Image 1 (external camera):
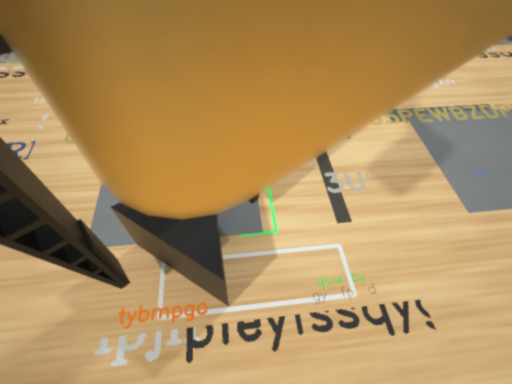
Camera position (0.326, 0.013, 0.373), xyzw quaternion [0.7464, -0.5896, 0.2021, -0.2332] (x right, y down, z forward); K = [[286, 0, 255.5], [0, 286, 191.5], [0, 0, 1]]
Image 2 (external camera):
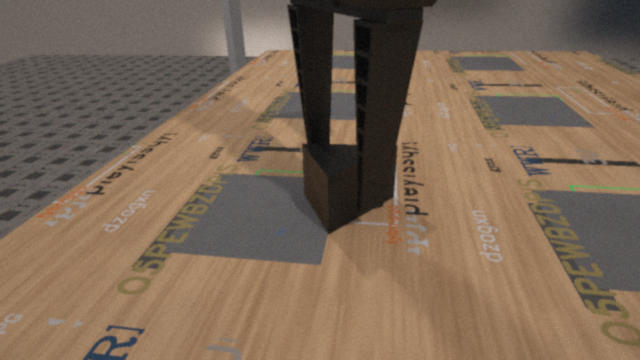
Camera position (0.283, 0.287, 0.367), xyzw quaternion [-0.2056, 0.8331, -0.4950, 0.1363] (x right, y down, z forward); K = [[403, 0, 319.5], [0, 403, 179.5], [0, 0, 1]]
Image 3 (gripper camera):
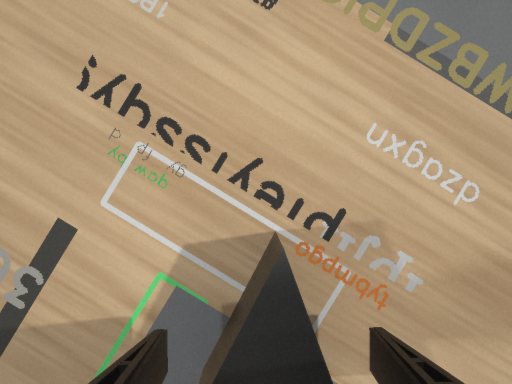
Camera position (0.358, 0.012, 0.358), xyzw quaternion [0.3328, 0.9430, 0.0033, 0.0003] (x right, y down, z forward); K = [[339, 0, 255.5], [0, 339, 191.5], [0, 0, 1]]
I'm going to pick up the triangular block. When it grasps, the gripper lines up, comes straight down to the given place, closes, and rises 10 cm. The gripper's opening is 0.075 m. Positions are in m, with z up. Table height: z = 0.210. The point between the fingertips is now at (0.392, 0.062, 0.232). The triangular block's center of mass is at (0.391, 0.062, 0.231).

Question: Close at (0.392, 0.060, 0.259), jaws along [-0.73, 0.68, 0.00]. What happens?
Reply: The fingers miss it, and close on air.
